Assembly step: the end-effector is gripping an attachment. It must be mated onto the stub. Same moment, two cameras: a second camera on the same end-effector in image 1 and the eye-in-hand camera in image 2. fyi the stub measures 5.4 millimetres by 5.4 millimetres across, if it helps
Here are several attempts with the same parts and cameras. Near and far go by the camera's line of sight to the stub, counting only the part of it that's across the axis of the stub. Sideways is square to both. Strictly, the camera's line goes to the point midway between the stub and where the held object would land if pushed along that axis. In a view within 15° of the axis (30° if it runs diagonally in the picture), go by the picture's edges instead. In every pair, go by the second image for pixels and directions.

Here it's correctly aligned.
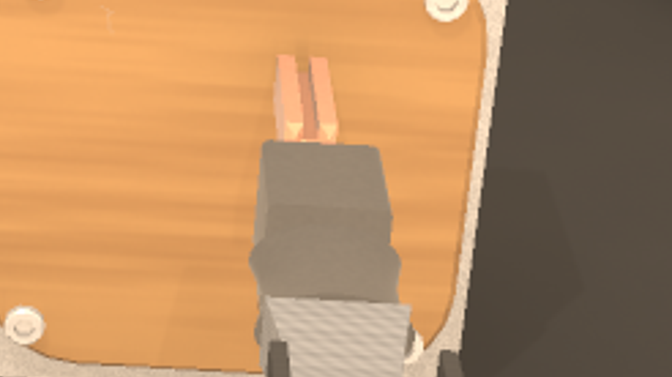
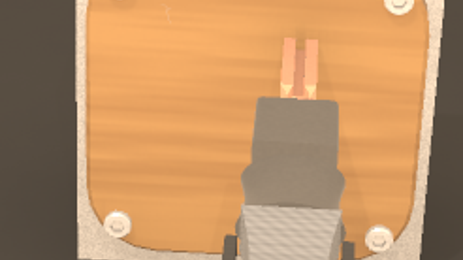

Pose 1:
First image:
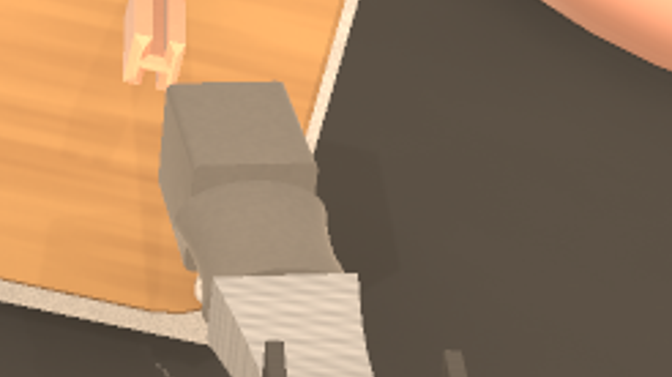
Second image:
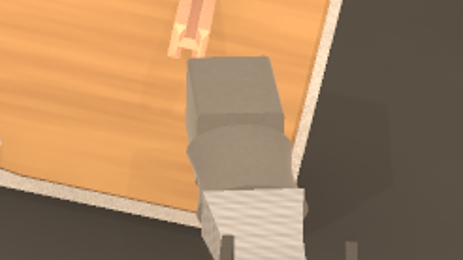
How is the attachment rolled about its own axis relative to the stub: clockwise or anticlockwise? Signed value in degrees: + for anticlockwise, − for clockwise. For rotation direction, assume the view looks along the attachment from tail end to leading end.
10
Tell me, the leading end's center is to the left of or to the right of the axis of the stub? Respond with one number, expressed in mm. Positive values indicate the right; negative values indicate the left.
7
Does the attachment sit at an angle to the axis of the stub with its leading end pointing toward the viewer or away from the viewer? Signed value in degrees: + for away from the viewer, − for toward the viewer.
-6
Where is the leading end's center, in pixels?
(227,91)
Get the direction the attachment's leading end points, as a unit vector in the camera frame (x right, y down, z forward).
[-0.15, -0.57, 0.81]

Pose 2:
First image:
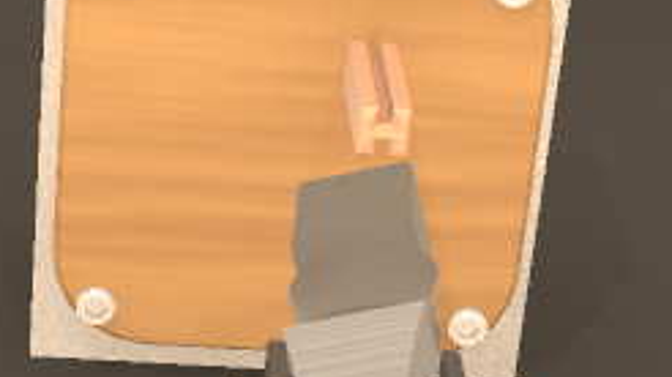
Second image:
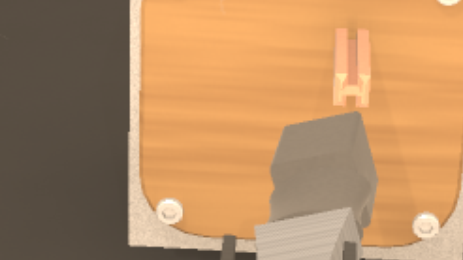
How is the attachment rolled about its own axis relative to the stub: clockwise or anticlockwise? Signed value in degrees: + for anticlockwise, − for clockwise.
18
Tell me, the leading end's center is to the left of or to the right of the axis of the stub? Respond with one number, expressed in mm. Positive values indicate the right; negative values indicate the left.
-3
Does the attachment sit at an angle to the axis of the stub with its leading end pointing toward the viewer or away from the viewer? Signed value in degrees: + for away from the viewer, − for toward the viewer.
4
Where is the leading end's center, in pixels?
(330,154)
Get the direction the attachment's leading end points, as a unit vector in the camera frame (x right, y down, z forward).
[0.11, -0.40, 0.91]

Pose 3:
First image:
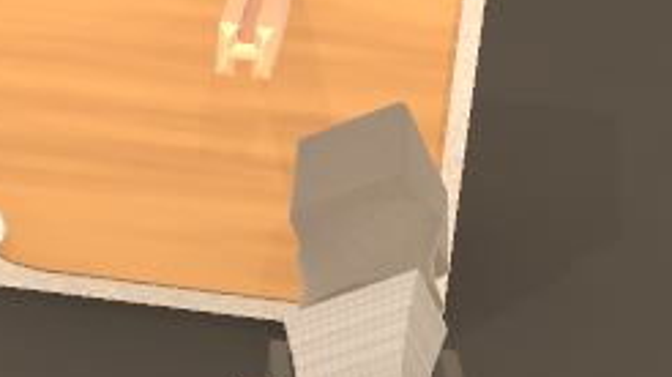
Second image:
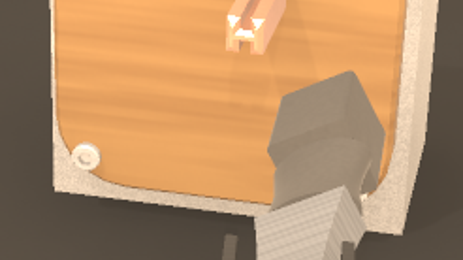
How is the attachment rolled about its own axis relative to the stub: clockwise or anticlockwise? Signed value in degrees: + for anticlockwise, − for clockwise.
29
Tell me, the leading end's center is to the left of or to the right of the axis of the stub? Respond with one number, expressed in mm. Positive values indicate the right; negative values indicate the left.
16
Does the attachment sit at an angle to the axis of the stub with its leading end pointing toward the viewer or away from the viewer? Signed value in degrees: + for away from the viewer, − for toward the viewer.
-1
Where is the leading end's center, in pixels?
(333,116)
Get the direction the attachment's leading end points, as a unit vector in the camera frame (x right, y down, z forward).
[0.11, -0.51, 0.85]

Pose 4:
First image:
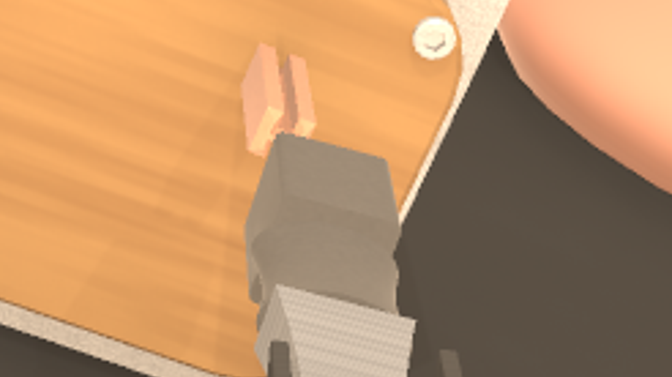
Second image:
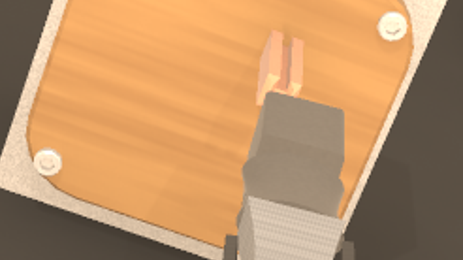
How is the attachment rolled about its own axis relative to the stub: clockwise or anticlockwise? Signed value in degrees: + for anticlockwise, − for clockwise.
5
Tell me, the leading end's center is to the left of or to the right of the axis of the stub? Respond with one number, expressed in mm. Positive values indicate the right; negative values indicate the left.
3
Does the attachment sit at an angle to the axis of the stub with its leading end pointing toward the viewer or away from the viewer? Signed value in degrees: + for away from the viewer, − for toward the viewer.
-1
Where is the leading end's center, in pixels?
(295,134)
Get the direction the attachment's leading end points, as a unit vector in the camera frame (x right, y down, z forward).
[0.02, -0.46, 0.89]
